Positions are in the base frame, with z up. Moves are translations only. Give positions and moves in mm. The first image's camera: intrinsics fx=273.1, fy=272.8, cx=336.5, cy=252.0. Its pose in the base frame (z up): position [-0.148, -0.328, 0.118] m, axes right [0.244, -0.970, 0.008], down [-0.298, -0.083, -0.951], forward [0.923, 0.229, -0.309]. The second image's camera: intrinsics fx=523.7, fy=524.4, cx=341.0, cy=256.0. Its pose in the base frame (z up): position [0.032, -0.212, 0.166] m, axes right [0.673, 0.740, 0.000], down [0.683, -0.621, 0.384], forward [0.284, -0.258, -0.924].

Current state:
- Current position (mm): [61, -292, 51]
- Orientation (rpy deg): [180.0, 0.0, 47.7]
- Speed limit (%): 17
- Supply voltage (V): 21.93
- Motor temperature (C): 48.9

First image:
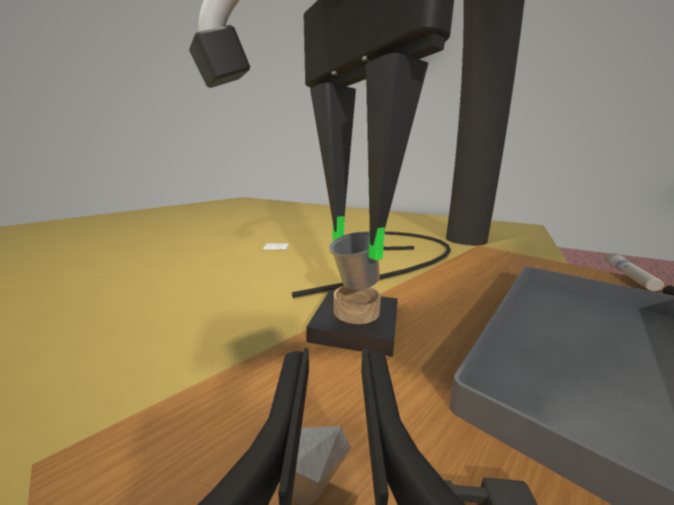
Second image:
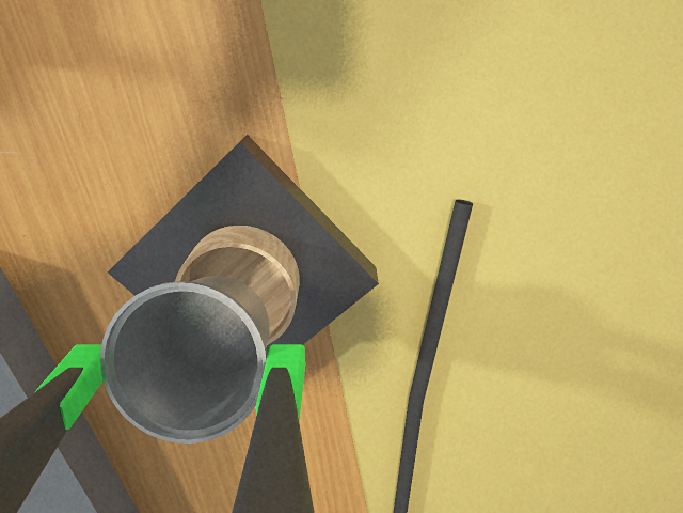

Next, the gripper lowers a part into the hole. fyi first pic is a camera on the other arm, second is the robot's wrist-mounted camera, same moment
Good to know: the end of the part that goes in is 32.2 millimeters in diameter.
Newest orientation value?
[180.0, 0.0, 47.7]
